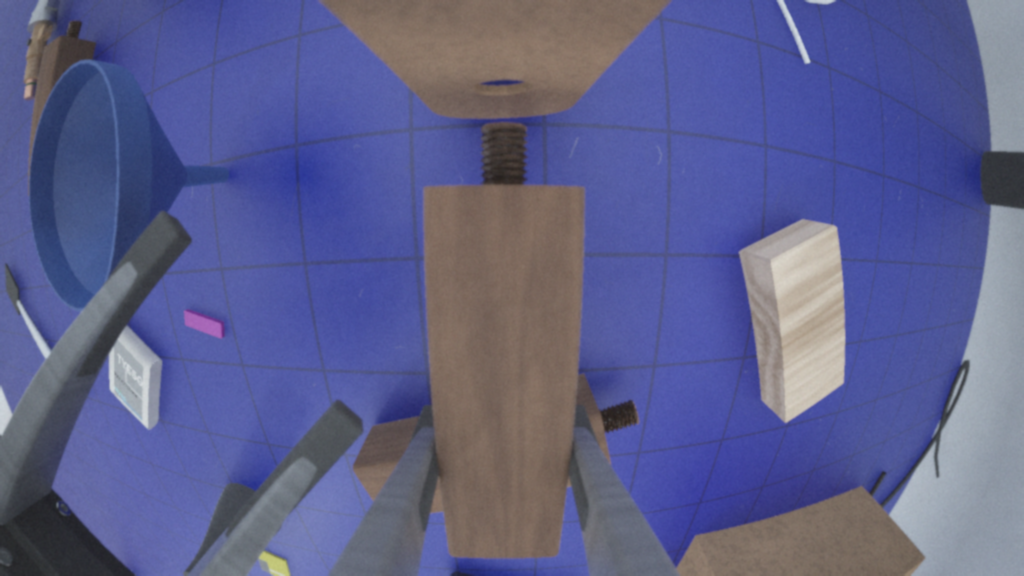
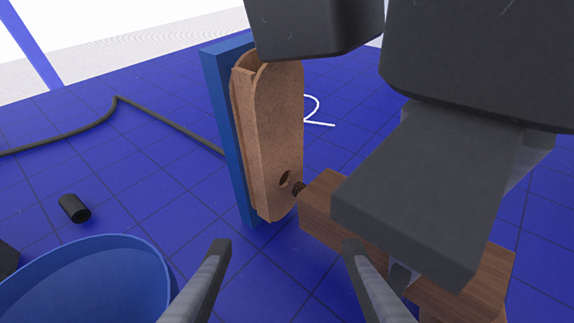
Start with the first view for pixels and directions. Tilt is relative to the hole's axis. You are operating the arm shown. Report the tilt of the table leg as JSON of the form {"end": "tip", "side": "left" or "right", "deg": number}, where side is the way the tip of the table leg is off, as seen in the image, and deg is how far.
{"end": "tip", "side": "right", "deg": 3}

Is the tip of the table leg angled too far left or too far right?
Too far right

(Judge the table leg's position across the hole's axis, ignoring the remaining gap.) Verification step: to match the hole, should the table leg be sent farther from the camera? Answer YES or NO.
NO

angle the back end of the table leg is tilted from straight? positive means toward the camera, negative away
+5°

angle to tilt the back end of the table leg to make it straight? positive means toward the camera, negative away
-5°
